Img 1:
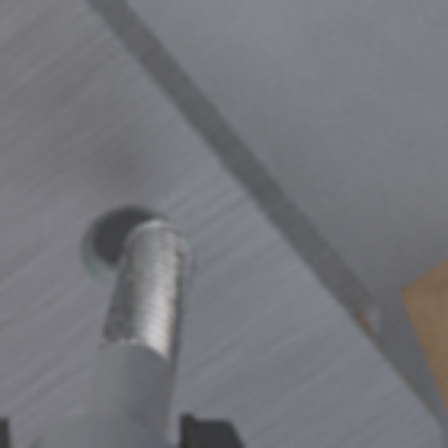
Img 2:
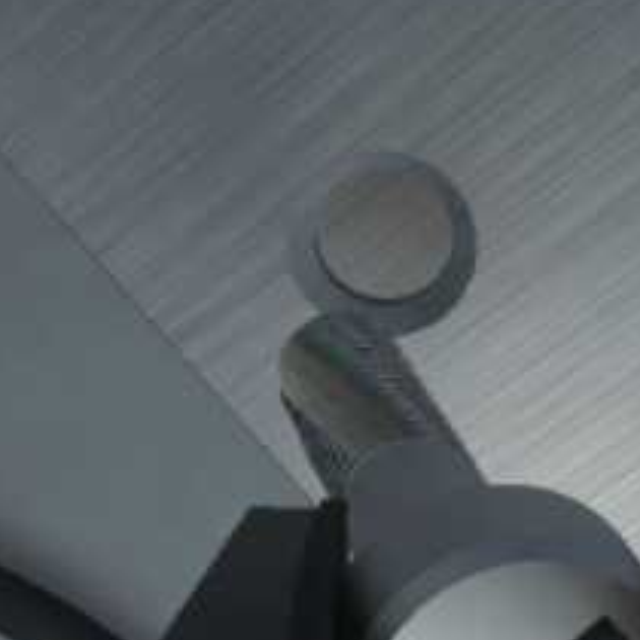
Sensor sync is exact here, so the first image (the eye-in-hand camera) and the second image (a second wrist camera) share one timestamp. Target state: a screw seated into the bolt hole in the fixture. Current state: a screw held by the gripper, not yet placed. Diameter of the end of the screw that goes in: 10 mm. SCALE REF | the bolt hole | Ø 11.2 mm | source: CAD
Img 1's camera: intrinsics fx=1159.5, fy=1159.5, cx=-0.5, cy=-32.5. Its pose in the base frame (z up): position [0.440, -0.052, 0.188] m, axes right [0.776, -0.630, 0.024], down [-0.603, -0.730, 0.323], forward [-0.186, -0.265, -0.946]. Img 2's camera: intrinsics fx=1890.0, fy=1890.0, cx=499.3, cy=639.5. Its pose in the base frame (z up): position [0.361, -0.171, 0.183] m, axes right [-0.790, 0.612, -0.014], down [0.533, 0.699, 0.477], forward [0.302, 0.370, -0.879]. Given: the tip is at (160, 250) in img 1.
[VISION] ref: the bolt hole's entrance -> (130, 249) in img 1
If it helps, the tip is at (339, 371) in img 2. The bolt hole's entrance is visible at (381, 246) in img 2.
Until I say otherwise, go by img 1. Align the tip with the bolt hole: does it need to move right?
No
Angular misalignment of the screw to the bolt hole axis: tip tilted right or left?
Right
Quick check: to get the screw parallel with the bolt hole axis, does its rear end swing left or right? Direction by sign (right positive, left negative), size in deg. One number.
15
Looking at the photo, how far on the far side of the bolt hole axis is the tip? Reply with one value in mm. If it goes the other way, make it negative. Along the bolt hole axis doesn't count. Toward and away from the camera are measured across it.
-5.8
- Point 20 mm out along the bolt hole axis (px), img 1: (150, 331)
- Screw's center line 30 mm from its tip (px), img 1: (130, 391)
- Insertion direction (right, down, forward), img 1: [-0.02, -0.32, 0.95]
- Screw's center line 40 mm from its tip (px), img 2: (463, 599)
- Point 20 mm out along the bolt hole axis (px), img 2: (362, 329)
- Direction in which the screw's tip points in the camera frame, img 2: [-0.25, -0.45, 0.85]
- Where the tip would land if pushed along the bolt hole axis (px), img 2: (350, 325)
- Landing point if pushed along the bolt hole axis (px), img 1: (149, 210)
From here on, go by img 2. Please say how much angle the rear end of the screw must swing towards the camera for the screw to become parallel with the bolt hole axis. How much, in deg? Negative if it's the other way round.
-5
